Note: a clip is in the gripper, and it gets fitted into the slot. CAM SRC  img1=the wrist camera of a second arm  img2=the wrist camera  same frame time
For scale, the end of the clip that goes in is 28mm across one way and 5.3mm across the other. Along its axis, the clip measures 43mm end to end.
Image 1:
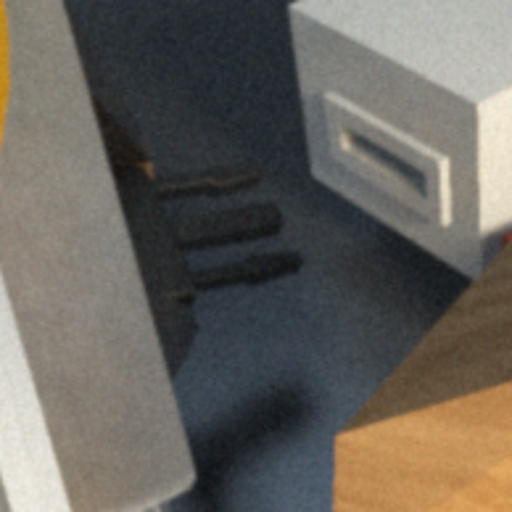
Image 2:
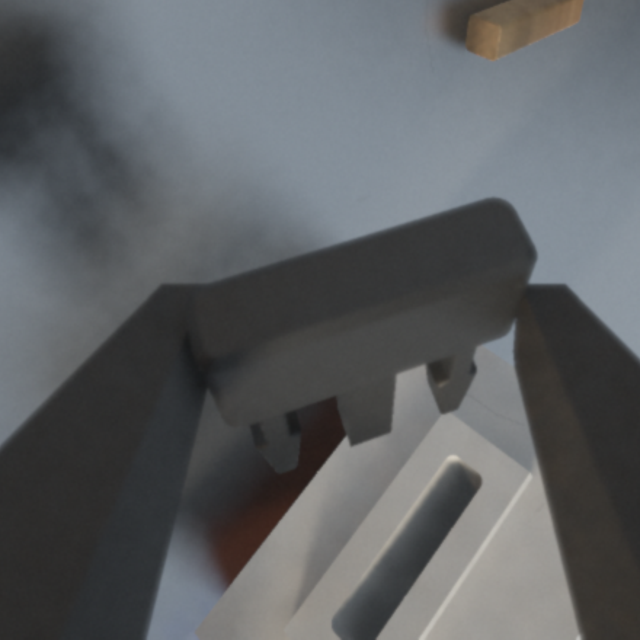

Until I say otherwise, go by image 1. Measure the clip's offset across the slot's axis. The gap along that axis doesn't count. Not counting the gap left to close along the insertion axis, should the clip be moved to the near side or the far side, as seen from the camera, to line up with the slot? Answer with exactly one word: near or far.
near
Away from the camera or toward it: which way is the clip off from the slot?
away
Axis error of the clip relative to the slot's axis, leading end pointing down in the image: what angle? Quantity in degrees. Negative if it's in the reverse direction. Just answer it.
16
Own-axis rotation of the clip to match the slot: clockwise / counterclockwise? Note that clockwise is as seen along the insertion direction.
counterclockwise
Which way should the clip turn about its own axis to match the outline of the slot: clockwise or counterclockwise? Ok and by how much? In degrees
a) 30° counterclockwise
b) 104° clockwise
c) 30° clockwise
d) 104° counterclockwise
a
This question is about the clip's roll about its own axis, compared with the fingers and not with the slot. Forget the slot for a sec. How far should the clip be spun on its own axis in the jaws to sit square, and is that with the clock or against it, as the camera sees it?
19 degrees with the clock
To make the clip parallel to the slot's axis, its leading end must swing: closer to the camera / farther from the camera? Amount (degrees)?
2° closer
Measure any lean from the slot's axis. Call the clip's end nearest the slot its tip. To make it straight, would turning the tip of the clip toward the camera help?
Yes
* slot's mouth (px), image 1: (382, 160)
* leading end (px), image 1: (278, 218)
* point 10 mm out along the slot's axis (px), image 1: (347, 179)
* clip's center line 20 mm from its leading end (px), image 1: (194, 232)
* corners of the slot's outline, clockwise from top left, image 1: (338, 122), (425, 173), (427, 200), (342, 148)
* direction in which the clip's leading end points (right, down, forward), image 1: [0.83, -0.26, 0.49]
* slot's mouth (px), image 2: (408, 550)
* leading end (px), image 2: (364, 421)
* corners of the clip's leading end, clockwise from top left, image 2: (266, 433), (445, 371), (460, 408), (277, 474)
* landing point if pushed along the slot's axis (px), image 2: (406, 474)
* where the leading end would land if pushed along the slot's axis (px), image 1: (362, 173)
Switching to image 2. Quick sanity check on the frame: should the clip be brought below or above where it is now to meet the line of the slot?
Below
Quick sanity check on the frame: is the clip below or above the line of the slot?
Above
